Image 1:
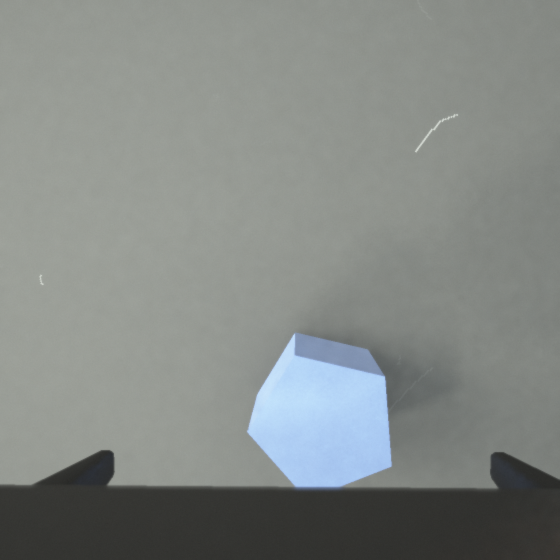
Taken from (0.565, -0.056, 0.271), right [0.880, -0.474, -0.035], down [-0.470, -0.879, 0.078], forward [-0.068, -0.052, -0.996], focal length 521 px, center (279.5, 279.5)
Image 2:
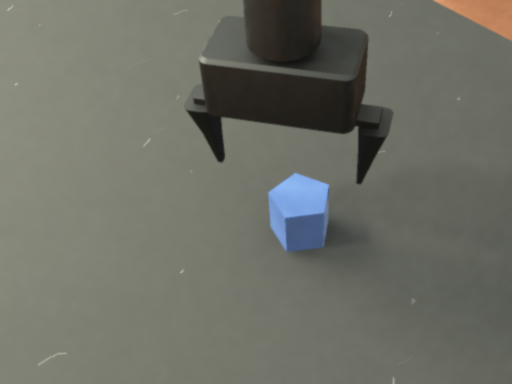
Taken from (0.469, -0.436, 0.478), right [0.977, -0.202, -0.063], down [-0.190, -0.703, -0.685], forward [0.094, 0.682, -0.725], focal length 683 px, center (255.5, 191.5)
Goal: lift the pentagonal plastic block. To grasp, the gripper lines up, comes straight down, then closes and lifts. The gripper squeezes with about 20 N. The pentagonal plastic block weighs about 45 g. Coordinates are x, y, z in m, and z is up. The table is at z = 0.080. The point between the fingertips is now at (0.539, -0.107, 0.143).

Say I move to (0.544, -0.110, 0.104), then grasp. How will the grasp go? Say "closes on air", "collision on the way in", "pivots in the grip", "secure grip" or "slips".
secure grip

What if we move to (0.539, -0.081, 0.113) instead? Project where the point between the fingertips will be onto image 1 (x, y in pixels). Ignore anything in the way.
(260, 350)

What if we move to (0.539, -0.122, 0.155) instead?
(332, 543)

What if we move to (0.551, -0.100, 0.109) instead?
(324, 383)

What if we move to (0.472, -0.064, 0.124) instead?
(33, 410)

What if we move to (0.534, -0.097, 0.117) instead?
(272, 405)

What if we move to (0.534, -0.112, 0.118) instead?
(295, 450)

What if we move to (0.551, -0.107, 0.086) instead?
(330, 379)

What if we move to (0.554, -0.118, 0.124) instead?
(364, 444)
